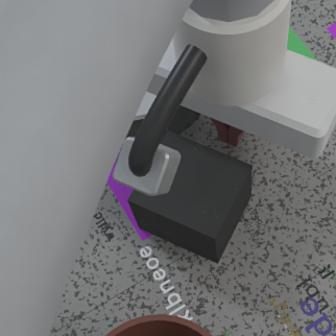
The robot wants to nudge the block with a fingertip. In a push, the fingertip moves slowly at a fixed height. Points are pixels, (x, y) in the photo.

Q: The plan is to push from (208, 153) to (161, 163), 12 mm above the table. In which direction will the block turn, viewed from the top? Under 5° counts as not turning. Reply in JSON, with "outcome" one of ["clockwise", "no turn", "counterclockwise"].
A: {"outcome": "counterclockwise"}
